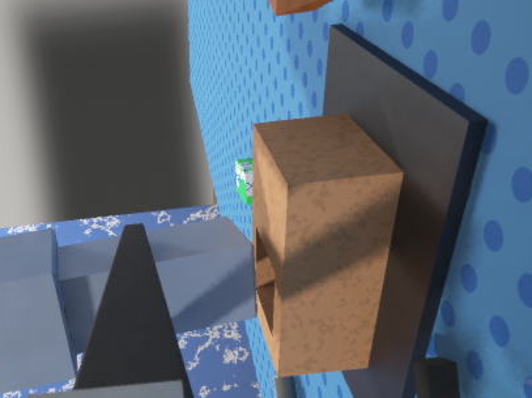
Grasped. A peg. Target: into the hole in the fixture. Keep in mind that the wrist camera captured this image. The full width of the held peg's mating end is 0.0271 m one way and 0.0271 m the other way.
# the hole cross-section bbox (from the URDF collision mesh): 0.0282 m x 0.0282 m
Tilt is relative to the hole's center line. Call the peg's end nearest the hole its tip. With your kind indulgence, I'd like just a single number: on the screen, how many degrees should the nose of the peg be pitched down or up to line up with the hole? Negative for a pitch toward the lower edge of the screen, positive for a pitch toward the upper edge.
-5°
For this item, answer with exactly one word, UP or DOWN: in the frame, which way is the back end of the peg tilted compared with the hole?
DOWN
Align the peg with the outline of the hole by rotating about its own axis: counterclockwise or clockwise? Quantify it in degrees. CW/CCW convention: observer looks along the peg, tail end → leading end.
clockwise, 10°
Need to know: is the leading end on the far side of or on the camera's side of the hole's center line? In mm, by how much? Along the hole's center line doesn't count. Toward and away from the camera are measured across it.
Hard to tell from this view: probably between 7.0 mm to the camera's side and 3.0 mm to the far side. A closer look or another angle would help.
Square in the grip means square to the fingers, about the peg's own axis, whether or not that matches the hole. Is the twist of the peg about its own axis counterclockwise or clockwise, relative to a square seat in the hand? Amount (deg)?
counterclockwise, 3°
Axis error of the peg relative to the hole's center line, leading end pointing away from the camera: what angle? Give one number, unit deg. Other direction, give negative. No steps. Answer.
6
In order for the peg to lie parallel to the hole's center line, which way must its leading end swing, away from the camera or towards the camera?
towards
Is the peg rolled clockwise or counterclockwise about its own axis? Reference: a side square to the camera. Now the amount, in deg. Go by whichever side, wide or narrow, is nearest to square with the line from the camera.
clockwise, 27°
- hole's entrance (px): [264, 281]
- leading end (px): [243, 264]
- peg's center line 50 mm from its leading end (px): [101, 292]
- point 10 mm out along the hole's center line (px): [236, 284]
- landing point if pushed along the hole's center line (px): [264, 262]
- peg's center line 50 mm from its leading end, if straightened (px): [100, 280]
